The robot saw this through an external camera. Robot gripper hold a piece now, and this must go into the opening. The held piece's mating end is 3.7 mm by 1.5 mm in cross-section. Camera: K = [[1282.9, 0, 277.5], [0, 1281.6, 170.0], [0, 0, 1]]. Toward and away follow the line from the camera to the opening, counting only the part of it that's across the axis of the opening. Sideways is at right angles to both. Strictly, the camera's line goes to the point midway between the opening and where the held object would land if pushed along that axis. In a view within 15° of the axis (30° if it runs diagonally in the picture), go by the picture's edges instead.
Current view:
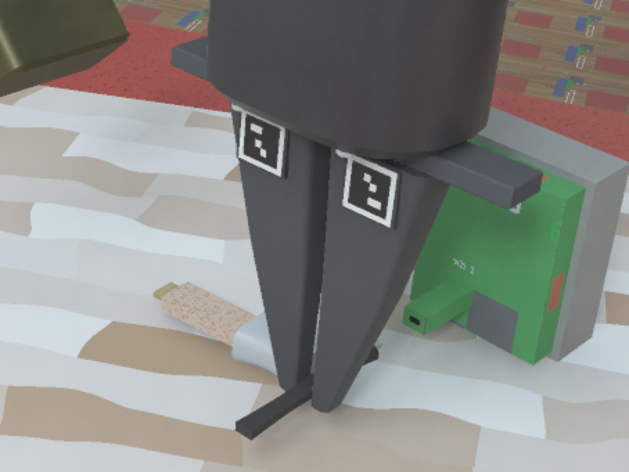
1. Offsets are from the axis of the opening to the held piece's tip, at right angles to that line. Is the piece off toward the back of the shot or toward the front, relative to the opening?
Toward the back
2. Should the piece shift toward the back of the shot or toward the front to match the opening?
Toward the front
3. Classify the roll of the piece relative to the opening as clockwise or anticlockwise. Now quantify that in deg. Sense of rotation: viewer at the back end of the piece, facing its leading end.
Can't tell exactly from this view: probably between 16° clockwise and 23° anticlockwise. A closer look or another angle would help.
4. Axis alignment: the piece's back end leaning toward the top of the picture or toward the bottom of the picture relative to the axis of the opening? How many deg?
1° down
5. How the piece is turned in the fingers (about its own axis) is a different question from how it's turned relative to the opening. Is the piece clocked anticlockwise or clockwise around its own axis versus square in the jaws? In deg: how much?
Hard to tell from this view: probably between 5° clockwise and 34° anticlockwise. I'd look again from closer, or from another side.
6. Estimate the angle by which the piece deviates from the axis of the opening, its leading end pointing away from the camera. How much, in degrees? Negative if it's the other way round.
2
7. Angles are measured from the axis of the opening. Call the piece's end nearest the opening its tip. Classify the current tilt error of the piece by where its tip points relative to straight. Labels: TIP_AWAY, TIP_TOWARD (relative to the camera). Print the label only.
TIP_AWAY
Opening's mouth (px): x=414, y=320
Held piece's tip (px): x=378, y=342
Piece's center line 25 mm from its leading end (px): x=327, y=376
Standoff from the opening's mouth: 15.2 mm
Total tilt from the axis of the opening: 2°
